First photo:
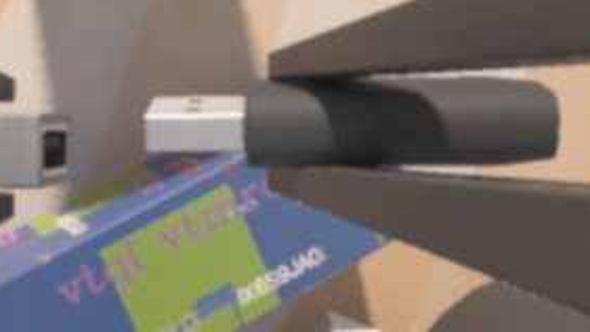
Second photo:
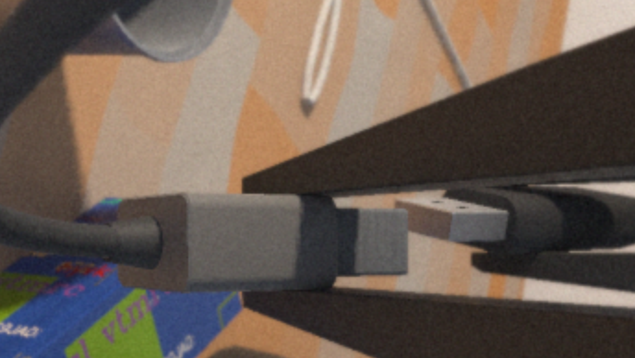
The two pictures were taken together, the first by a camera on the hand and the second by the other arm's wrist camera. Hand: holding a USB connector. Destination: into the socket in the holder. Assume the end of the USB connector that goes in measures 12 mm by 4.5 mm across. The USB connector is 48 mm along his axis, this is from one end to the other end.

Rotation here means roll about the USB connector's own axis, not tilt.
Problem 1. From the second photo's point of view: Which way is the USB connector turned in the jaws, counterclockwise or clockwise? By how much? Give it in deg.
clockwise, 12°

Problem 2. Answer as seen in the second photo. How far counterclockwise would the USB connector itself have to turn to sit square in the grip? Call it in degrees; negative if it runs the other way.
12
